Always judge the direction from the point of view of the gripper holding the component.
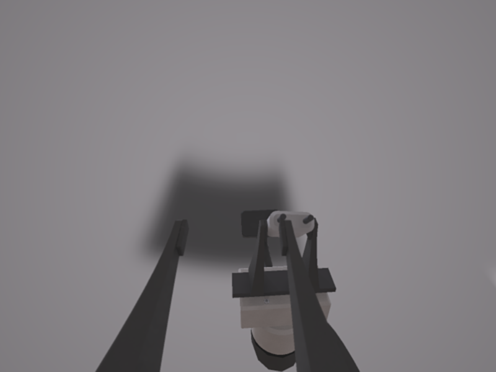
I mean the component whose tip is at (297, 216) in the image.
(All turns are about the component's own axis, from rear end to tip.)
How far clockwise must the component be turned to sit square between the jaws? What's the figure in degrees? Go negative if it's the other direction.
+5
